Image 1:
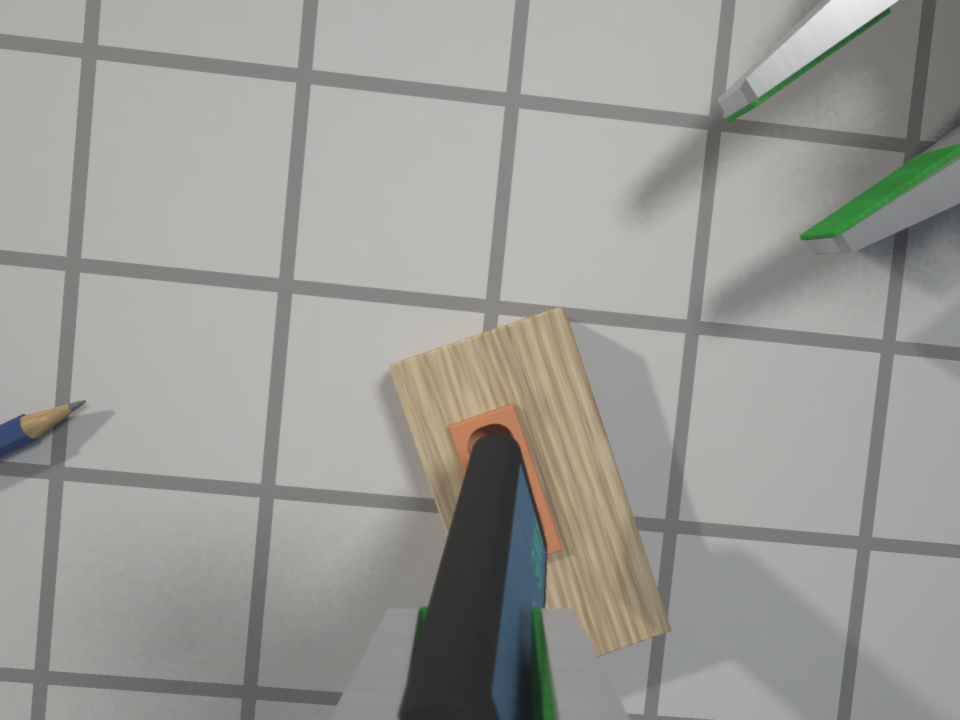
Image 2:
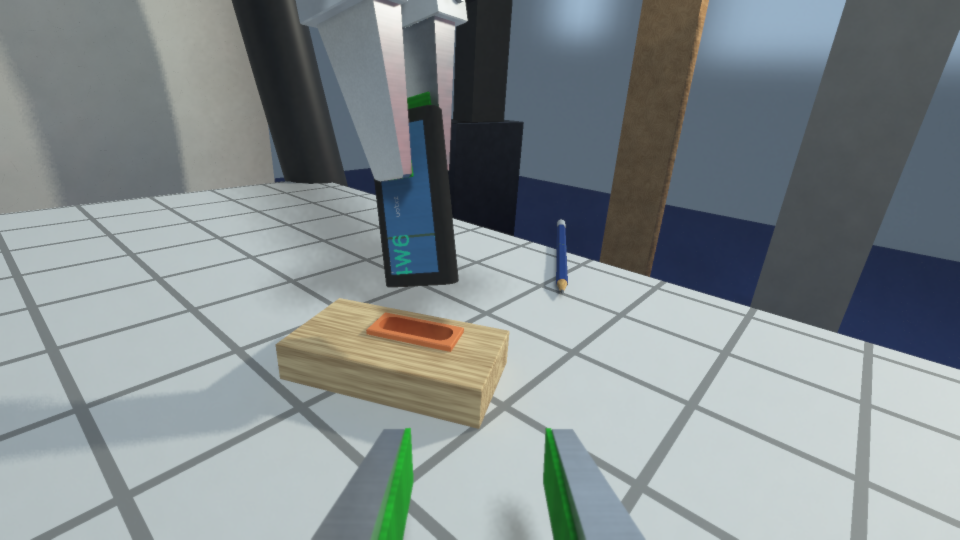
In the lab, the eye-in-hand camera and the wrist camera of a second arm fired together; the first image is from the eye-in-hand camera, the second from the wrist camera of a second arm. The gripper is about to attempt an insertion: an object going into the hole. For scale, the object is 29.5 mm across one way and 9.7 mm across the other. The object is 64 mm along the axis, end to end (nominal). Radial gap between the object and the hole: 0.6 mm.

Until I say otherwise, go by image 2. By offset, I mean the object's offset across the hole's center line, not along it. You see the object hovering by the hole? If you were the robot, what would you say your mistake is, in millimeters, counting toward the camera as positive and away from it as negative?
+1.1 mm

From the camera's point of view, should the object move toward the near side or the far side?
Toward the far side.

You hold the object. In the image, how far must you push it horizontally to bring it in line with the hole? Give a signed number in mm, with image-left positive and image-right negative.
+2.4 mm

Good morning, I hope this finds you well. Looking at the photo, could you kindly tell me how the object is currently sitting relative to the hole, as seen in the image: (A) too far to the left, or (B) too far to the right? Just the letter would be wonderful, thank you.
B

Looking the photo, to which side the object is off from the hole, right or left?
Right

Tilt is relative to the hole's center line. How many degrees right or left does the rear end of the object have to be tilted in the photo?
6° right.

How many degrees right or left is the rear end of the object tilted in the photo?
6° left.

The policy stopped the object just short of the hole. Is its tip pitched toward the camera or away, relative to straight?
Its tip is pitched toward the camera.

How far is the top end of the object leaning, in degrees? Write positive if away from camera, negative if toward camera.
+18°
